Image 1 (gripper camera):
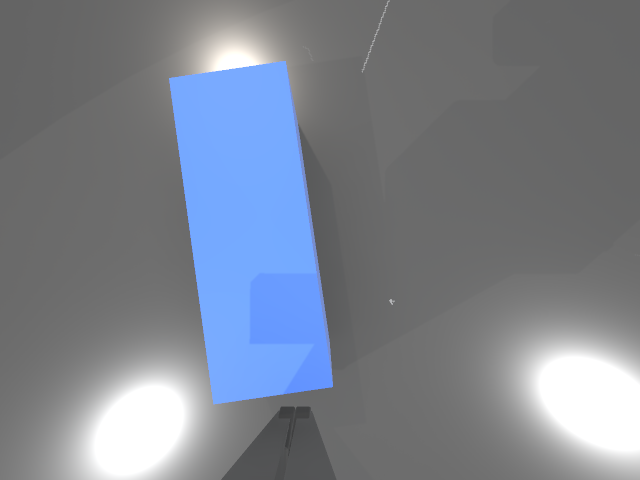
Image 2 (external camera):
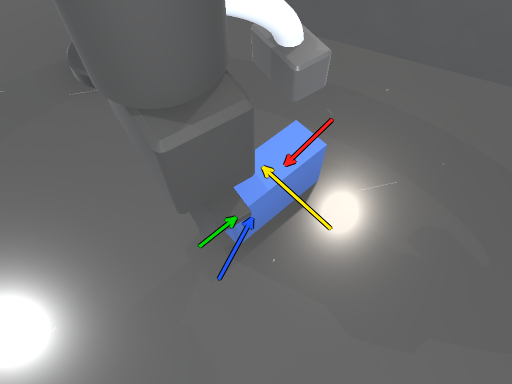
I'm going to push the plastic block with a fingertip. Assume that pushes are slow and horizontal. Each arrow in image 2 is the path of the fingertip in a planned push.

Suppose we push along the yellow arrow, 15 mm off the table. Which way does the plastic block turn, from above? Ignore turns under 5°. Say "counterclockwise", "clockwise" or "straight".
counterclockwise
